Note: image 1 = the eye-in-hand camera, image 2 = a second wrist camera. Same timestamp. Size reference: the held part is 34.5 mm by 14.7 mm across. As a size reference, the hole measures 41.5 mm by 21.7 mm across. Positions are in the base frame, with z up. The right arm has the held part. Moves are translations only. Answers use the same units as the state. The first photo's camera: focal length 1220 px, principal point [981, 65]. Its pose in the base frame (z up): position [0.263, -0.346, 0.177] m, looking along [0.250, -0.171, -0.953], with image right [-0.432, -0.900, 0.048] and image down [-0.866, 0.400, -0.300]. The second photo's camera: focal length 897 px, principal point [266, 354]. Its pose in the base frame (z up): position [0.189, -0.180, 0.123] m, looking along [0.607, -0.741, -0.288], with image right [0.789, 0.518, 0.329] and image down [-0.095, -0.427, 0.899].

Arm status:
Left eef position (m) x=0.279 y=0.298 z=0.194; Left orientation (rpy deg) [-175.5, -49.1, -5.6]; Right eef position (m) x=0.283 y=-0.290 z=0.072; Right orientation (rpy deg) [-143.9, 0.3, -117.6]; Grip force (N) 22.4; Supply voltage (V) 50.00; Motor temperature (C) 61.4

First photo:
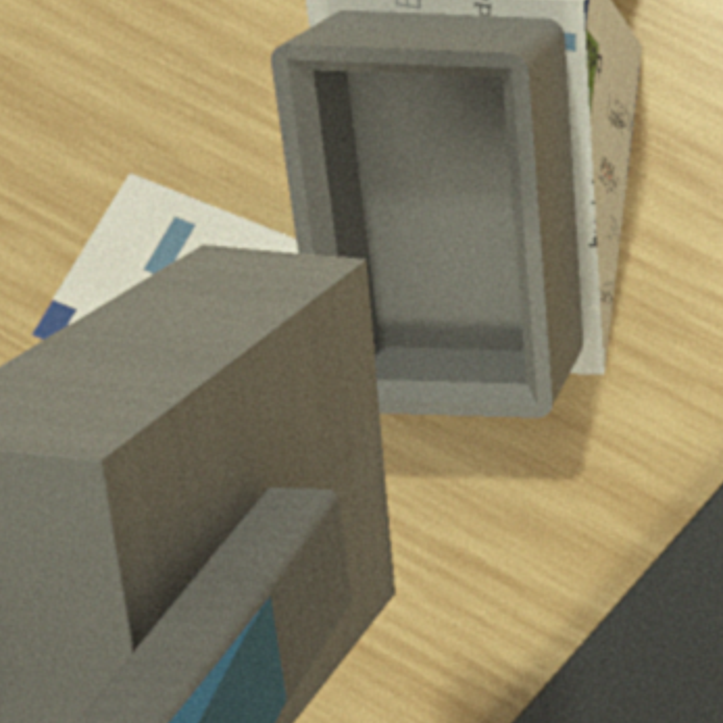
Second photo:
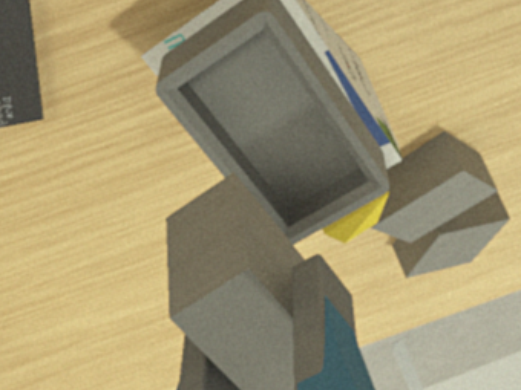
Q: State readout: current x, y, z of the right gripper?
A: x=0.283 y=-0.290 z=0.072
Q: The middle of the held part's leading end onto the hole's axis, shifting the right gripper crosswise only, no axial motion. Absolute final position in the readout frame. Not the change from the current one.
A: x=0.285 y=-0.285 z=0.071
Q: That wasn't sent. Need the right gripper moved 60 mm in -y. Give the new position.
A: x=0.283 y=-0.350 z=0.072
